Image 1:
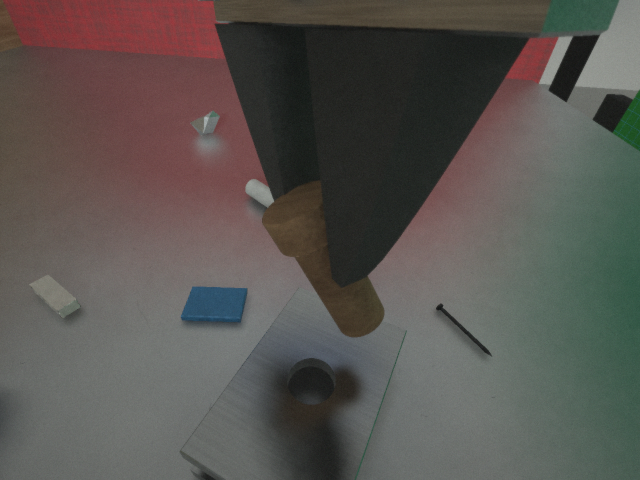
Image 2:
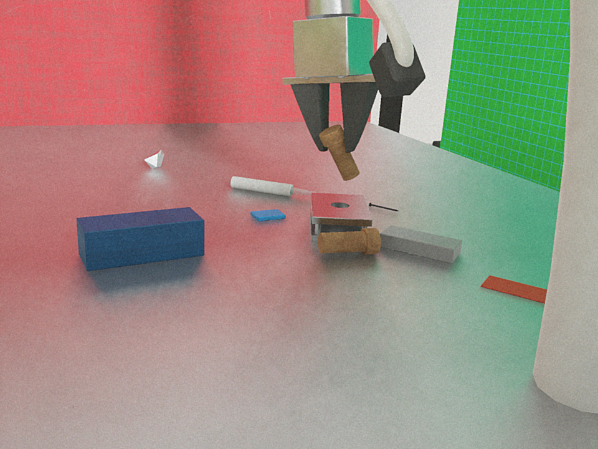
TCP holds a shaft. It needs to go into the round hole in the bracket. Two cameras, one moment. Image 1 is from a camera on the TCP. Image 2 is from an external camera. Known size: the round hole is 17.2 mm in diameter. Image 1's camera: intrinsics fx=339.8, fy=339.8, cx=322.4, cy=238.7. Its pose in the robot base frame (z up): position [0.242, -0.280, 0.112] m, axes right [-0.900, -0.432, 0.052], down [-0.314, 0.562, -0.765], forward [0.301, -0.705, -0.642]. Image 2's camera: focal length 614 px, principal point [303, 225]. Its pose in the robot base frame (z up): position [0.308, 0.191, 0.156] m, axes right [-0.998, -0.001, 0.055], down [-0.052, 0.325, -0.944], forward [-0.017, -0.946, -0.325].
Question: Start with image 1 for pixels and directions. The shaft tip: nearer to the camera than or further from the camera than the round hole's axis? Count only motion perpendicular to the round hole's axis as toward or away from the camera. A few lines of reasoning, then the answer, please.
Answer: Image 1: tip at [361, 317], round hole at [311, 380]
Image 2: tip at [351, 175], round hole at [340, 205]
Let g be the gap along the axis, d the offset away from image 1's camera, and s the offset to the right in image 1
s ≈ 13.9 mm
In image 1 it looks 20.4 mm out along the axis: 0.46 g + 0.88 d - 0.1 s = 20.4
In image 2 it looks 27.1 mm out along the axis: 0.96 g + 0.27 d + 0.11 s = 27.1
Solving: g = 23.1 mm, d = 12.7 mm
Answer: further

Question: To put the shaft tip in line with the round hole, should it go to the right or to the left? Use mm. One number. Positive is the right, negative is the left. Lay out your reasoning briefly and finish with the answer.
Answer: Tip at [361, 317], round hole at [311, 380]
Gap along the axis ≈ 23.2 mm
Pushed straight in, it lands at [353, 354]
Its miss has a component of 38.0 px to the right
Scale that way ≈ 2.73 px/mm
Offset = 38.0 / 2.73 = 13.9 mm
Answer: -13.9

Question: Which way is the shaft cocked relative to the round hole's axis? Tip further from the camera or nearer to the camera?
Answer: nearer

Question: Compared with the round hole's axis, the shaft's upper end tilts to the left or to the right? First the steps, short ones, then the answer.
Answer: Tip at [361, 317]
30 mm back along its center line: [322, 249]
If it were straight, that would be at [374, 250]
The difference has a component of 51.0 px to the left
At about 3.49 px/mm, that's 51.0 / 3.49 = 14.6 mm
Its upper end leans asin(14.6 / 30) = 29° that way, so its tip points to the right
Answer: left
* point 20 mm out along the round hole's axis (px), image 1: [313, 348]
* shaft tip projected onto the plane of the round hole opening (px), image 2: [349, 200]

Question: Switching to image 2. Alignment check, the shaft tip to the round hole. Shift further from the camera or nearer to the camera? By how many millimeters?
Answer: nearer, 16.9 mm

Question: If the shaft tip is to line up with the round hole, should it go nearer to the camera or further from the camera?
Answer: nearer
